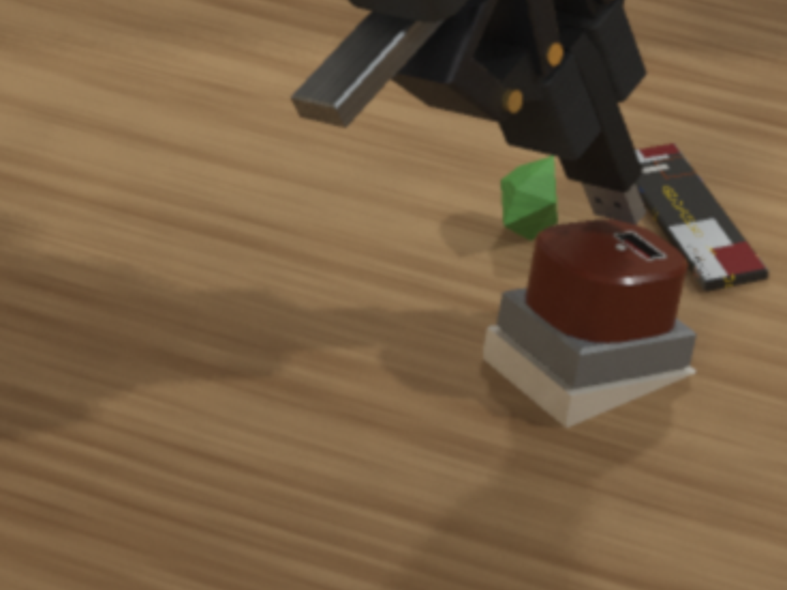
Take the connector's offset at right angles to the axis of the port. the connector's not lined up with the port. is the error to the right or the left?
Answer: to the left
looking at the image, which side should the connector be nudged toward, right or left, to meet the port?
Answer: right
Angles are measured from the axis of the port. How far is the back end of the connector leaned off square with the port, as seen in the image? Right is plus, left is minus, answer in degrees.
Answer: -23.7°
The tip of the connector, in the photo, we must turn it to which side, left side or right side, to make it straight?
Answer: left
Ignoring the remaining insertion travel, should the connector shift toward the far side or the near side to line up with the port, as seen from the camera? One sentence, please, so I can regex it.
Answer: It should shift toward the near side.
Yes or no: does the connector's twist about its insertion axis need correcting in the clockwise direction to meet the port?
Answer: Yes
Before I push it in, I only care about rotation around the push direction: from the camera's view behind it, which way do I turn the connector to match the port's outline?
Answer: Clockwise
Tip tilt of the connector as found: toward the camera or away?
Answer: As found, the tip is tilted 21.8° away from the camera.
